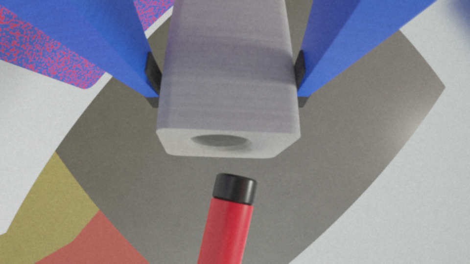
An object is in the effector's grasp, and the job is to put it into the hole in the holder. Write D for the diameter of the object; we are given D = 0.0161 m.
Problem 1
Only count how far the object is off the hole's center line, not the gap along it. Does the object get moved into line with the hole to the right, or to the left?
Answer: left

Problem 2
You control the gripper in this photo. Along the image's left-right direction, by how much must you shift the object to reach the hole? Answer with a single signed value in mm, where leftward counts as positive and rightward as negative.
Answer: +7.0 mm

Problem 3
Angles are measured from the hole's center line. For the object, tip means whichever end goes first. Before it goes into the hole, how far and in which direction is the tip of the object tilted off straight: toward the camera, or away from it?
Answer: 2.6° toward the camera

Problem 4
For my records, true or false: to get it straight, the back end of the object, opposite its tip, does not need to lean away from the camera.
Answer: True

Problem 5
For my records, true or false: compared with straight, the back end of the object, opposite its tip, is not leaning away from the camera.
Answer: False

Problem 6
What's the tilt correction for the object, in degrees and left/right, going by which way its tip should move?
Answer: 11.5° left

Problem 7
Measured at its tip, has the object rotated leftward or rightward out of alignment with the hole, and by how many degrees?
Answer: Rightward, 11.5°

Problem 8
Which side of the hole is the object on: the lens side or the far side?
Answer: the far side
